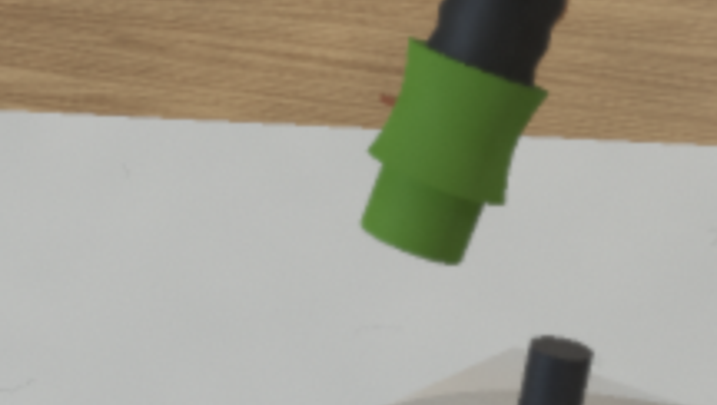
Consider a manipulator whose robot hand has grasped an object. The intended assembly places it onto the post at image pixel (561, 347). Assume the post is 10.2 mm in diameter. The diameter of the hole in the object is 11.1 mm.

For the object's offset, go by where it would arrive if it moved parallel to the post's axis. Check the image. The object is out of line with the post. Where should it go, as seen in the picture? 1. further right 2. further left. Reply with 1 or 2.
1

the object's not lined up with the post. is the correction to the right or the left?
to the right

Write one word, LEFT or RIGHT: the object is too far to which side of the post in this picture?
LEFT

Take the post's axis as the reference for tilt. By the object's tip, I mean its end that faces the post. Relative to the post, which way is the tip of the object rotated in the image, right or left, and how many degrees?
Left, 12 degrees

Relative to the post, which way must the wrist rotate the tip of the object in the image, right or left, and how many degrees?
Right, 12 degrees

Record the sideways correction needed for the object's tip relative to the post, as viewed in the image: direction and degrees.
Right, 12°

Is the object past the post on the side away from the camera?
Yes

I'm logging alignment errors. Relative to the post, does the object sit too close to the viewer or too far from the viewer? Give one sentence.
It sits too far from the viewer.

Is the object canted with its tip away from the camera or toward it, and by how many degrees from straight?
Tip toward the camera, 6°
